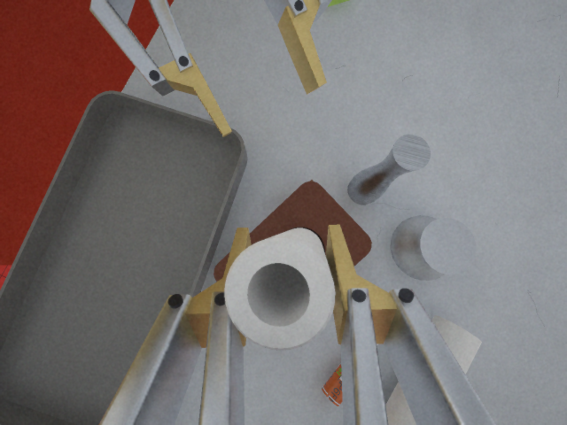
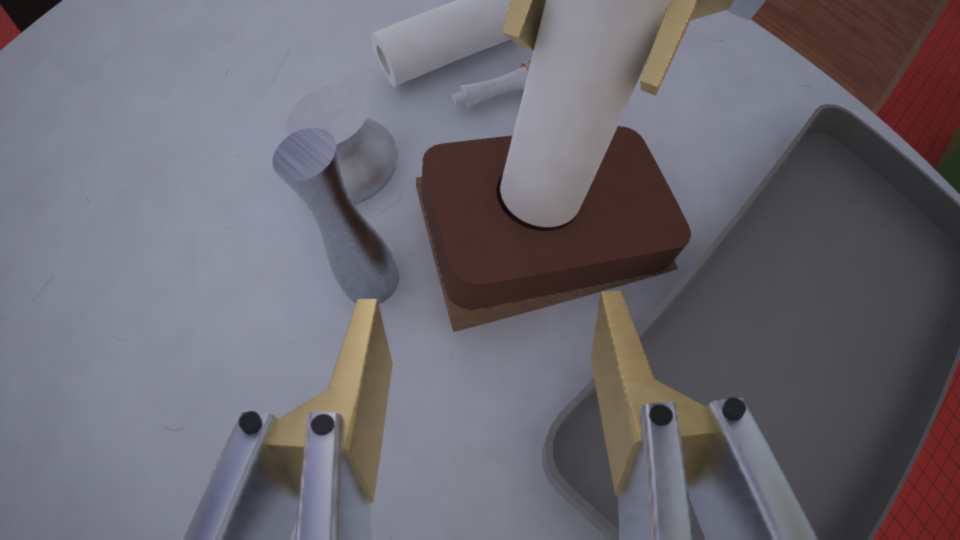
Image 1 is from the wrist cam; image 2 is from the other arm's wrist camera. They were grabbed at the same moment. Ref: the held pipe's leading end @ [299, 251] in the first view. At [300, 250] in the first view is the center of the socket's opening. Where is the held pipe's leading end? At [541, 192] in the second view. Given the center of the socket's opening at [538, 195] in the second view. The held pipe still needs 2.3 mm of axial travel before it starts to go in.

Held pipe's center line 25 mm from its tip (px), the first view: [297, 255]
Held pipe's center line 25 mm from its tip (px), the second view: [555, 151]
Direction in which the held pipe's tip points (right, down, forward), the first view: [0.11, 0.03, 0.99]
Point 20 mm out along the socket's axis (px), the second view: [549, 163]
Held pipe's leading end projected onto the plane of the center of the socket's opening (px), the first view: [299, 250]
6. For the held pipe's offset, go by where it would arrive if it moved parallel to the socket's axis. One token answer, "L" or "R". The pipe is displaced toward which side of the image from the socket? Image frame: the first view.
L
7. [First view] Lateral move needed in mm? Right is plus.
1 mm
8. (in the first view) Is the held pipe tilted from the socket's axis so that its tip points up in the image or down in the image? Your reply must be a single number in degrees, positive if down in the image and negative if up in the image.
0
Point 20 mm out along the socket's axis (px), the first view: [299, 254]
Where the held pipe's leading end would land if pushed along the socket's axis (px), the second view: [540, 195]
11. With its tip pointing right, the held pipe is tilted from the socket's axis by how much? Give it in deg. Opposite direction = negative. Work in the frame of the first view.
0
